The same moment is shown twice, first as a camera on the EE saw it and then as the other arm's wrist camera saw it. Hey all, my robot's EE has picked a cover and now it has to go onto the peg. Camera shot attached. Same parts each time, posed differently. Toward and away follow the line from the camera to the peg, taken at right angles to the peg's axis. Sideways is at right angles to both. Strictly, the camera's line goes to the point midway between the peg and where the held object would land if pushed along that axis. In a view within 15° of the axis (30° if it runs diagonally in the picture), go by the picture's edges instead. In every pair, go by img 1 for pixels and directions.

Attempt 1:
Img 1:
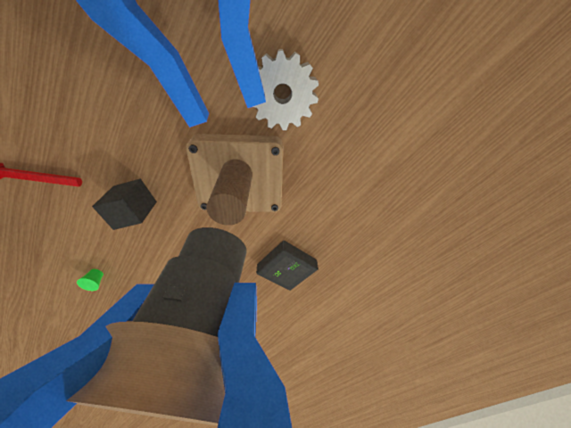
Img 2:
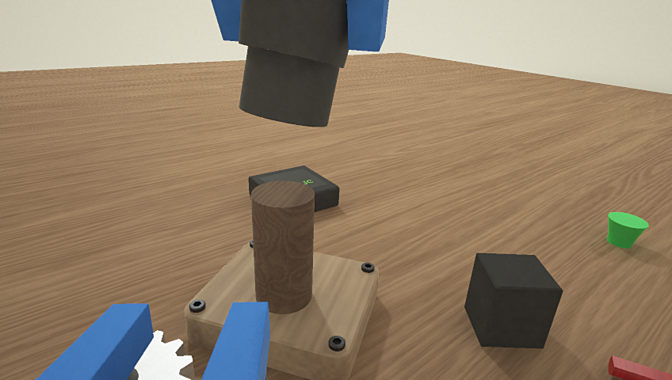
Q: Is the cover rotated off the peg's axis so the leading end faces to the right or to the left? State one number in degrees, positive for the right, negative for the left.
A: 3
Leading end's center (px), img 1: (217, 245)

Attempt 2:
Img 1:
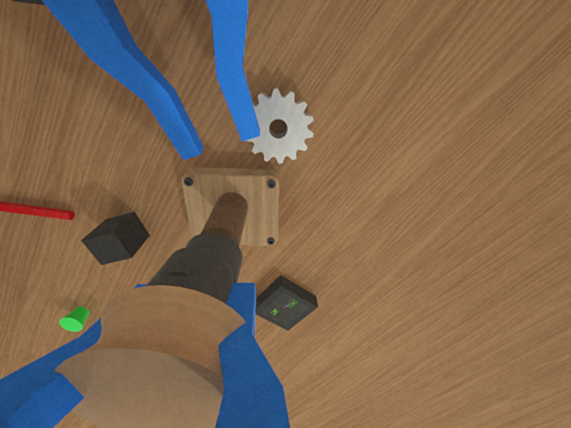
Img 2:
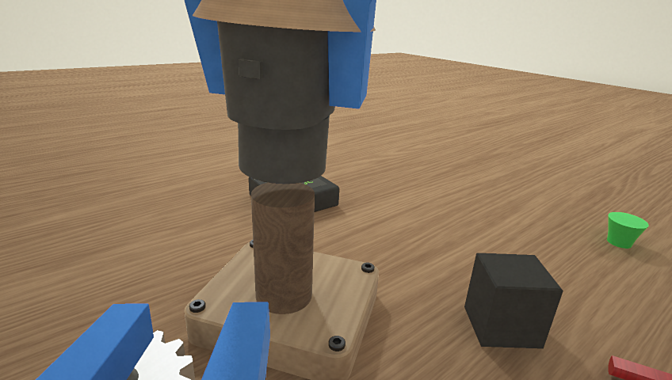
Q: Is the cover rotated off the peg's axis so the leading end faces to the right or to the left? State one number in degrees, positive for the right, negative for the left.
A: 2
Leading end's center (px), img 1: (214, 256)

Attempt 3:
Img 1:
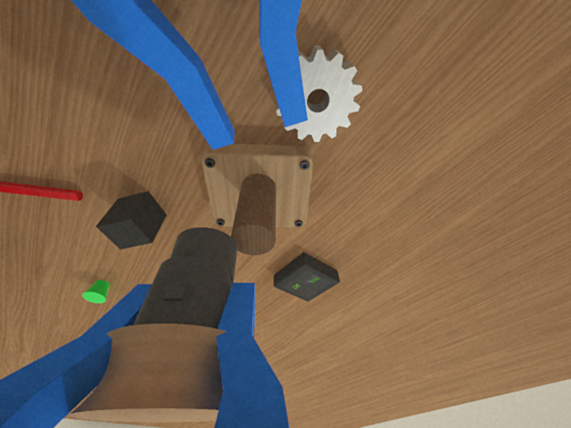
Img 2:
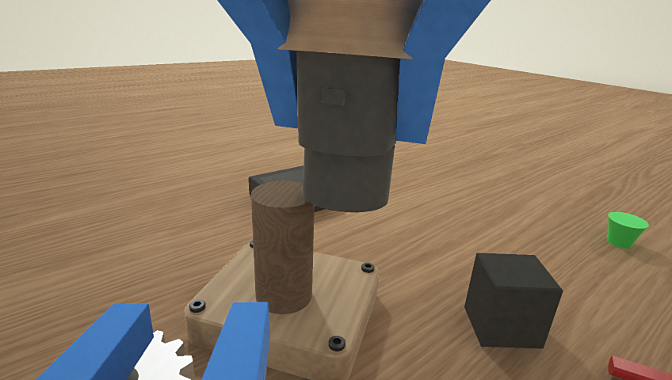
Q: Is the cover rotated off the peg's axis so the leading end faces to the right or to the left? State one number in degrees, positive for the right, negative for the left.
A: -2
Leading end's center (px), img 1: (207, 245)

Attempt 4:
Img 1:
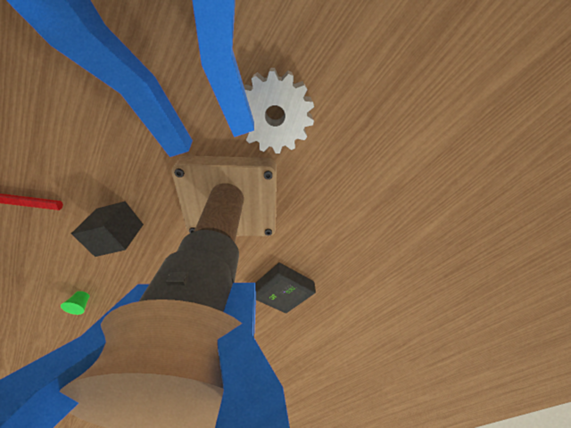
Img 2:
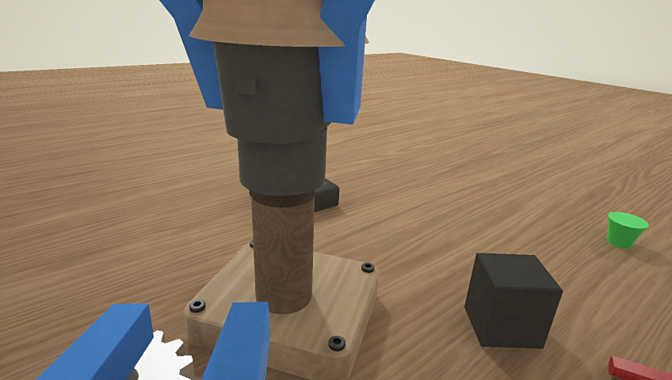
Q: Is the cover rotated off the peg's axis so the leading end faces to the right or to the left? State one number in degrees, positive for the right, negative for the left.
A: 0
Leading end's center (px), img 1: (210, 251)

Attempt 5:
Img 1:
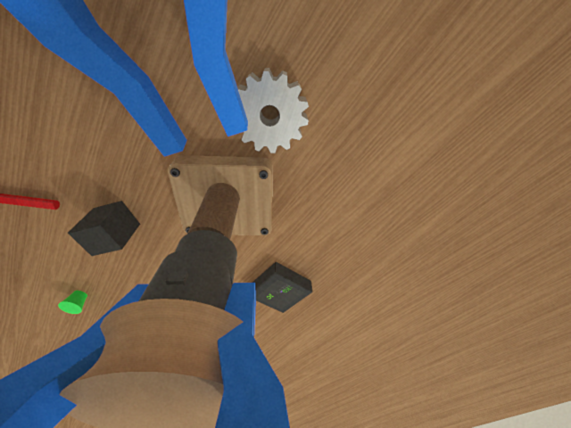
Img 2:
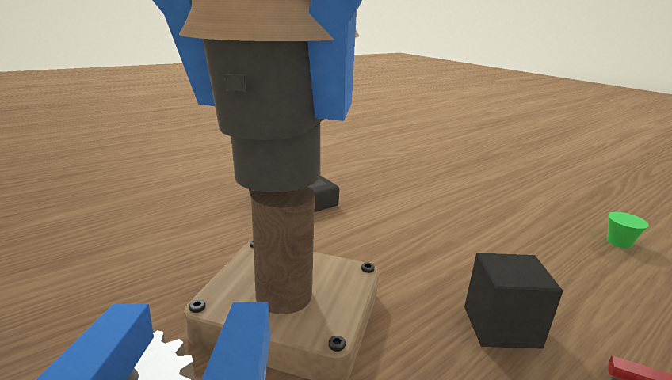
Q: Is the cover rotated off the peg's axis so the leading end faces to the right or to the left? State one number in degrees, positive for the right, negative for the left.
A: -1
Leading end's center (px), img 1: (208, 252)

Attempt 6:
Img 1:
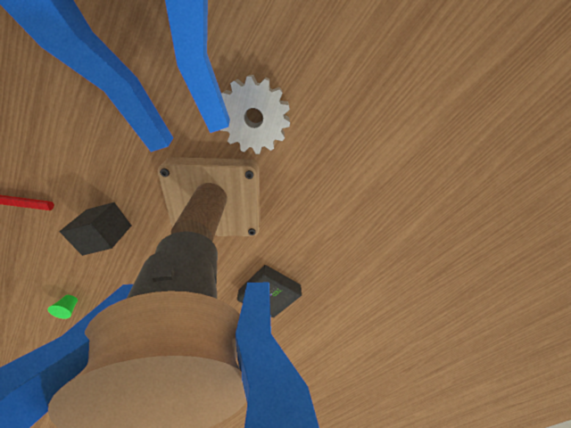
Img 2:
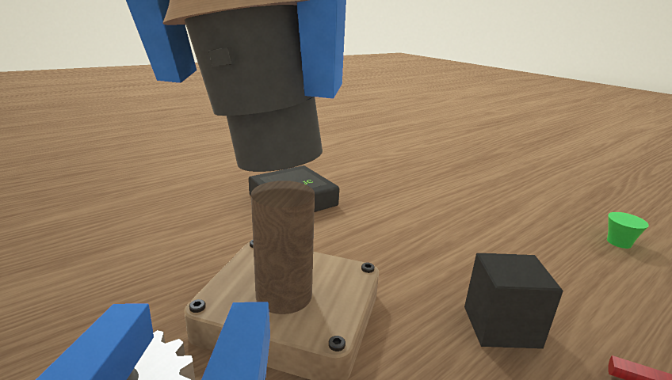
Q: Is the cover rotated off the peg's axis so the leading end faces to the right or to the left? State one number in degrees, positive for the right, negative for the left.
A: -10
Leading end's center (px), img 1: (187, 254)
